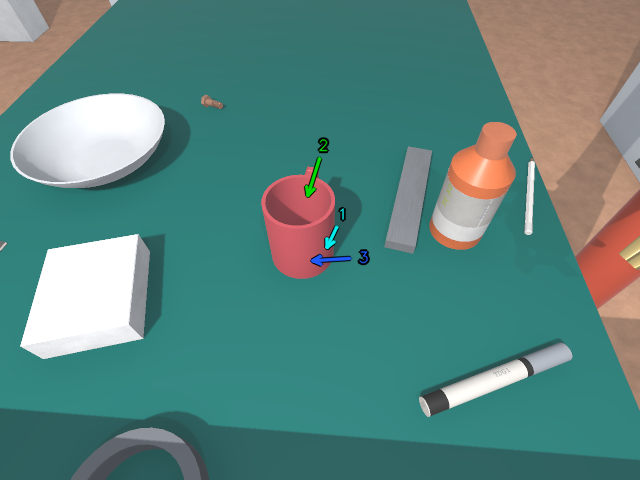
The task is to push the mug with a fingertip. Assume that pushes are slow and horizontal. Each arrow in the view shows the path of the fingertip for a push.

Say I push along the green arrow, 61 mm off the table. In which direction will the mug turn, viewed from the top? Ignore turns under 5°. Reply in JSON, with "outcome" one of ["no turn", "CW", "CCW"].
{"outcome": "no turn"}
